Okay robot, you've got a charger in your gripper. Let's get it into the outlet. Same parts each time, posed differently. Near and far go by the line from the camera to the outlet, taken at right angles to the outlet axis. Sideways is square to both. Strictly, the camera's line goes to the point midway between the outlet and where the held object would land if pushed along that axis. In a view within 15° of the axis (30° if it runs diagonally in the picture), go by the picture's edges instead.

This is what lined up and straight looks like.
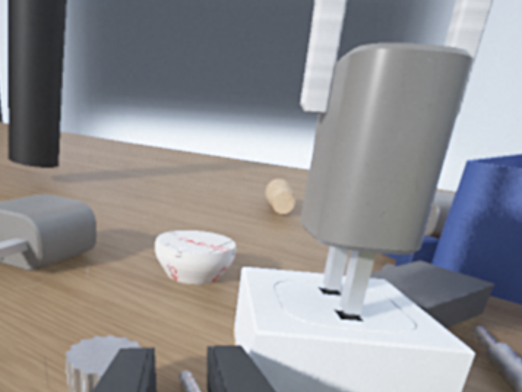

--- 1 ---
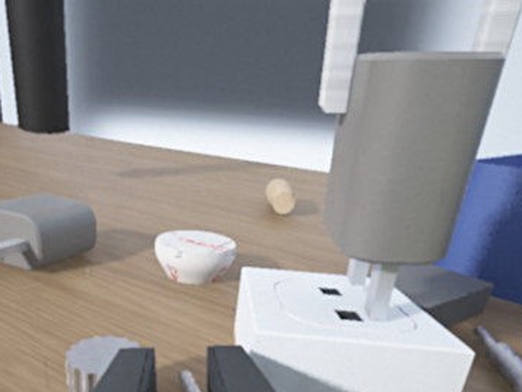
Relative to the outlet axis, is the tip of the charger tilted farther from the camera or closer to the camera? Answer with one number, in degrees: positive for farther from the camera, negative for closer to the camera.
9
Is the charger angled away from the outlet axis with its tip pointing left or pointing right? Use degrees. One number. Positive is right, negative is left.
1
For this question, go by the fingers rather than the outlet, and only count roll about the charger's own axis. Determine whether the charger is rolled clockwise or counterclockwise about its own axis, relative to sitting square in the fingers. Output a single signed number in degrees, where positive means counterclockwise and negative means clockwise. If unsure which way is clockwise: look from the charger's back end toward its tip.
0
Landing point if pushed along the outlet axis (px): [362, 305]

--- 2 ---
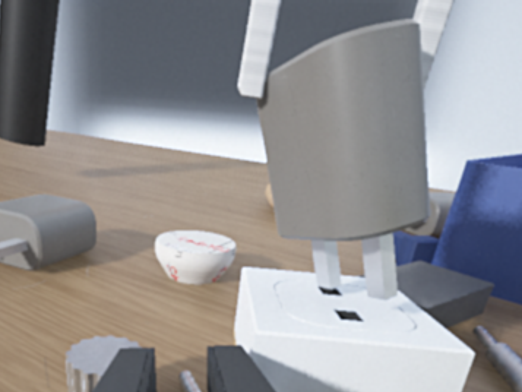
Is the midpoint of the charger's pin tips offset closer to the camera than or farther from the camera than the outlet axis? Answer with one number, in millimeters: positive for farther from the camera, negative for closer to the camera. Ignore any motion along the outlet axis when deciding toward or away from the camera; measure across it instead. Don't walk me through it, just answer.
-1.4
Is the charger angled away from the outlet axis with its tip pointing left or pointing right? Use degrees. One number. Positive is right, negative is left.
18
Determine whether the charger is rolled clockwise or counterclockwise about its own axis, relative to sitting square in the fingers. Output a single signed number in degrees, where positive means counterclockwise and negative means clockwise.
24
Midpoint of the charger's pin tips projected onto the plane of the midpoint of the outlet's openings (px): [350, 306]

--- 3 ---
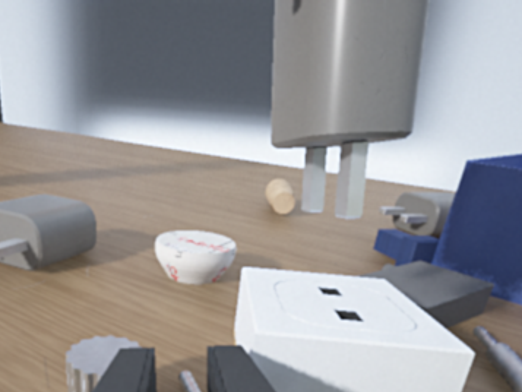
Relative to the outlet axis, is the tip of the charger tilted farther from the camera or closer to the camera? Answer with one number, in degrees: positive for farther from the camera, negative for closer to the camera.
-1
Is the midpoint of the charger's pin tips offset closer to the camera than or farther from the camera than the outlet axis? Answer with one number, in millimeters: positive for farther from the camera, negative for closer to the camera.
0.7
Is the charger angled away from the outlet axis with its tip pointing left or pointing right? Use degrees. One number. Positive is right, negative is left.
7
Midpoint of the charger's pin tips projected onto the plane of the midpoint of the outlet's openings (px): [312, 297]

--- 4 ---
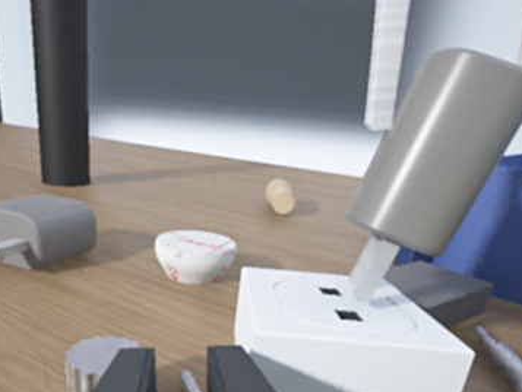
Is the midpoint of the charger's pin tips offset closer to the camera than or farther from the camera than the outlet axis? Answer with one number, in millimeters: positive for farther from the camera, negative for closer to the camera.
8.5
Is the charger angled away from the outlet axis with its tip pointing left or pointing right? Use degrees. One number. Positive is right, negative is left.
-15
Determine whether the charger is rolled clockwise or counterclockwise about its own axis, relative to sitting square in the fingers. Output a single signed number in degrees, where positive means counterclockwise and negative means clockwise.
-12
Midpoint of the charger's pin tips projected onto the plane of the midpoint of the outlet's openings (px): [355, 297]
